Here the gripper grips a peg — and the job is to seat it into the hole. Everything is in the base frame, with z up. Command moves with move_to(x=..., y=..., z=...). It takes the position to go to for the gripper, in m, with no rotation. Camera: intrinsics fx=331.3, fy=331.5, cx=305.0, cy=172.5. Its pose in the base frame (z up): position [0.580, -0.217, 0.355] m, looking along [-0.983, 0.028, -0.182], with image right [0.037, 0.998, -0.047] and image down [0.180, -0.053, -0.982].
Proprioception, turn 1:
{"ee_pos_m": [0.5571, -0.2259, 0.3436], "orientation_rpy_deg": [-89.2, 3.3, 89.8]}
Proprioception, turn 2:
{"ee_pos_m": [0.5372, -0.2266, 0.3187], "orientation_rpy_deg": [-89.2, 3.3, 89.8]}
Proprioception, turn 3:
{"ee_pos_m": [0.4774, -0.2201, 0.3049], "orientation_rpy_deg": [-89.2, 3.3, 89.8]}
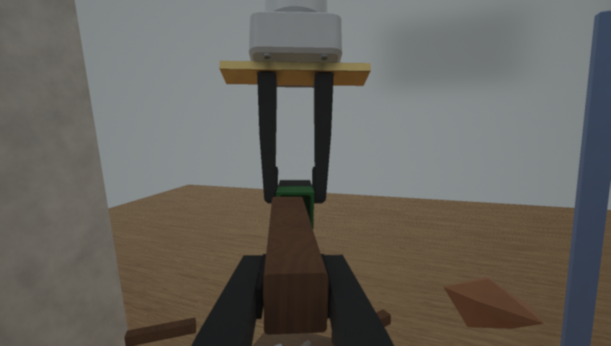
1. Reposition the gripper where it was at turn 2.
move_to(x=0.5372, y=-0.2266, z=0.3187)

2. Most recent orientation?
[-89.2, 3.3, 89.8]
